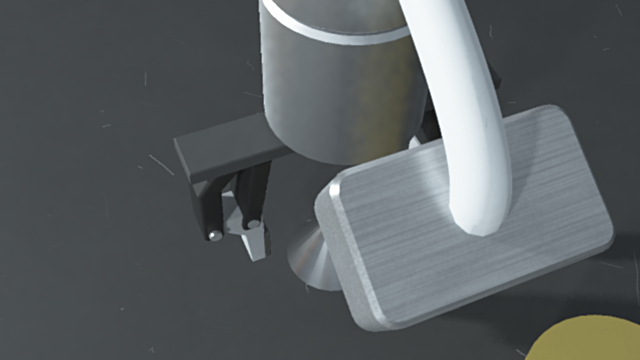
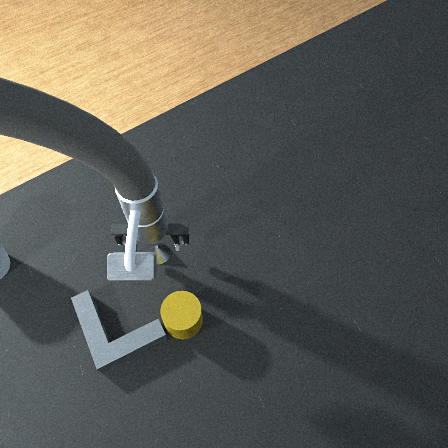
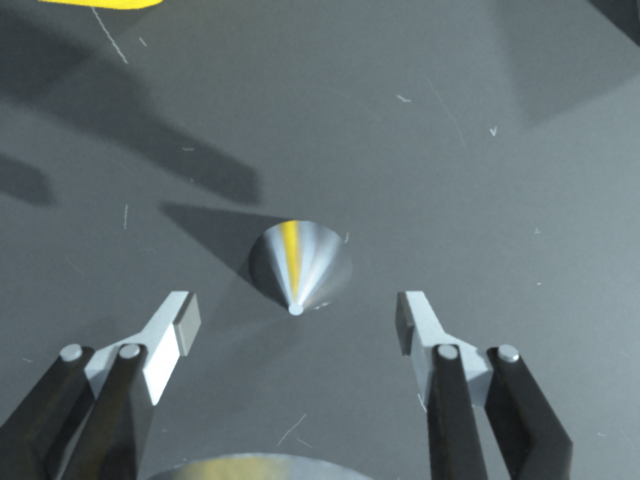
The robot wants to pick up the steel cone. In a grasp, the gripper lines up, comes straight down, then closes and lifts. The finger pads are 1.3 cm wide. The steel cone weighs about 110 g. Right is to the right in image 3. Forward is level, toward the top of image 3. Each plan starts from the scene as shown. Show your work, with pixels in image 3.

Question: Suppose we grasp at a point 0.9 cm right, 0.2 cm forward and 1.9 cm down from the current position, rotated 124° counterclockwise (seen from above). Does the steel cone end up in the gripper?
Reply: Open fingertips: (269, 202) and (369, 328)
Their height above the table: 1.2 cm
Way in: clear.
The fingers overlap it by 1.1 cm from their tips.
They meet a corner or a slope.
That's too steep for friction to hold.
Answer: No.

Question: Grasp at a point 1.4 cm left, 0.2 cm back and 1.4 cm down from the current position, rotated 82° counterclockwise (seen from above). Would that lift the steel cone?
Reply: Open fingertips: (256, 355) and (266, 206)
Their height above the table: 1.7 cm
Way in: clear.
The fingers overlap it by 0.4 cm from their tips.
They meet a corner or a slope.
That's too steep for friction to hold.
Answer: No
